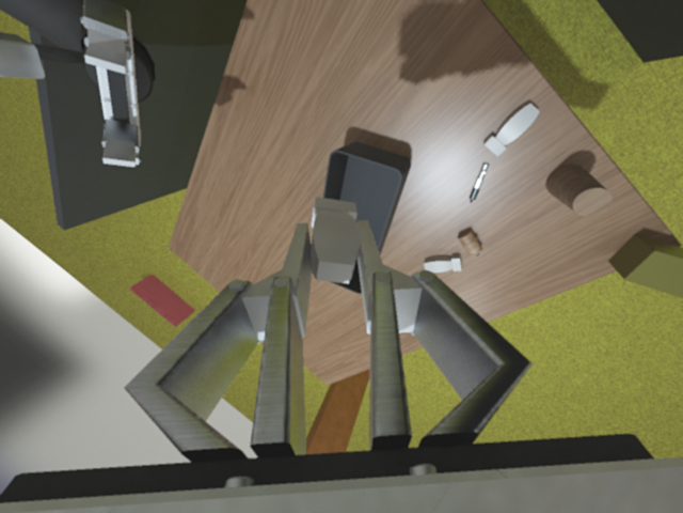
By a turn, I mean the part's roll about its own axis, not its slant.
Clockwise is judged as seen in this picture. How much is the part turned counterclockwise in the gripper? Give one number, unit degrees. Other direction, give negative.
-12

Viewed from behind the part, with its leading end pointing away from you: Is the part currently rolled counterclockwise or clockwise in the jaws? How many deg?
clockwise, 12 degrees

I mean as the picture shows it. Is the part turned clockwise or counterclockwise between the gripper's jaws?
clockwise
